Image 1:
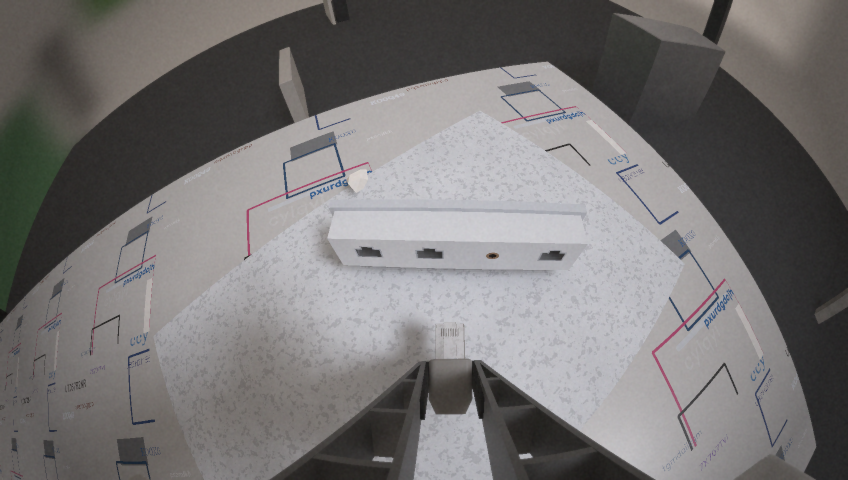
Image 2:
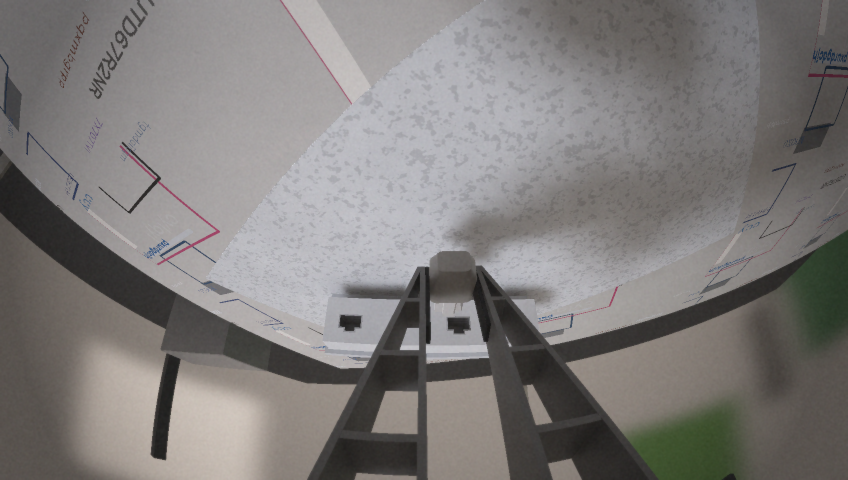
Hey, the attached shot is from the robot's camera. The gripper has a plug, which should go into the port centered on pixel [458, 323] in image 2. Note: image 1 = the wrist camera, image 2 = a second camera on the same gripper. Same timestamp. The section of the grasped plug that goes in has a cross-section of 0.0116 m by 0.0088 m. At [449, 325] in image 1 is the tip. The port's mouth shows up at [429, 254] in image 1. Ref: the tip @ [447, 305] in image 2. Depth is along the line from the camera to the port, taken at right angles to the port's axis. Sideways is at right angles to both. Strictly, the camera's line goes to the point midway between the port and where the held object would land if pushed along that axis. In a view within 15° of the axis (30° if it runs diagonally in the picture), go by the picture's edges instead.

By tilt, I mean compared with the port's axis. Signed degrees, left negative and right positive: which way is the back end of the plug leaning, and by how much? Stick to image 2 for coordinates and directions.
-3.0°
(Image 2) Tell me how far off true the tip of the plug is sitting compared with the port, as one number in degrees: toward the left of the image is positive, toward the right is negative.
-3.0°
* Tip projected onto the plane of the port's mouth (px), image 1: [451, 251]
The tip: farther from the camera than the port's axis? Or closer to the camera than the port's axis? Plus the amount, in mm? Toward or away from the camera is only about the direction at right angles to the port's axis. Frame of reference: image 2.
7.4 mm closer
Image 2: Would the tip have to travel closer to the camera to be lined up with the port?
No
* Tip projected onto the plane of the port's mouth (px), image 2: [440, 330]
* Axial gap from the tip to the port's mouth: 35.4 mm
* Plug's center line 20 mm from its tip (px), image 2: [450, 284]
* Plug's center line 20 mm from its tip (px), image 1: [450, 373]
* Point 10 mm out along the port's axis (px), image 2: [461, 317]
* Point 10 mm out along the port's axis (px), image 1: [428, 273]
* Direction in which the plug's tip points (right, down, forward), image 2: [0.00, 0.59, 0.81]
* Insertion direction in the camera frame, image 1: [0.06, -0.85, 0.52]
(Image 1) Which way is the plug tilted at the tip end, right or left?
Left
